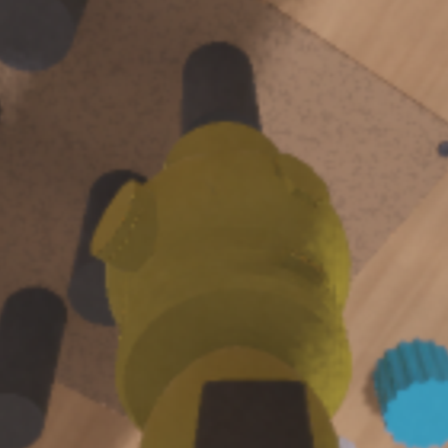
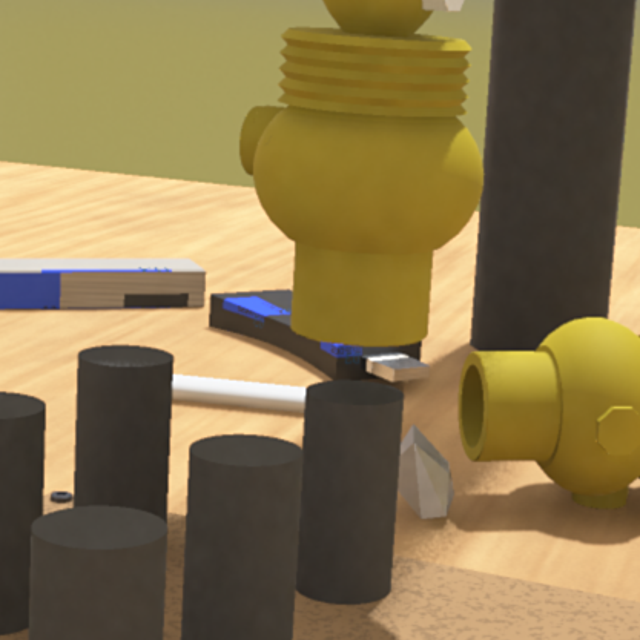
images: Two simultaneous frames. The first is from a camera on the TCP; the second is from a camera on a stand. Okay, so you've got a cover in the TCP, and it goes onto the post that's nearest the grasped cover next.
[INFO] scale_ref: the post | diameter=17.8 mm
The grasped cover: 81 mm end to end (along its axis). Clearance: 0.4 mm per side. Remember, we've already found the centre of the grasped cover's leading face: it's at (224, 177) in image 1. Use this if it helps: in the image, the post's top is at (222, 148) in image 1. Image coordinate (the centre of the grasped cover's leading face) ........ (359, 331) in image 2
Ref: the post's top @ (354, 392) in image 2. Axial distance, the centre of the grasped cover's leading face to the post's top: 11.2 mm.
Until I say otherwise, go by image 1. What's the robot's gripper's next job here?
It's lined up and straight, so guide it straight on.
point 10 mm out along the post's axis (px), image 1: (223, 173)
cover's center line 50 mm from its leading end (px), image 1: (234, 367)
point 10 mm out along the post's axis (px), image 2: (358, 338)
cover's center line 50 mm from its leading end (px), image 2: (376, 48)
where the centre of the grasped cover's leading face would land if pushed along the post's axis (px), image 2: (355, 392)
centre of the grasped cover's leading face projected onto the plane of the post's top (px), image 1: (222, 148)
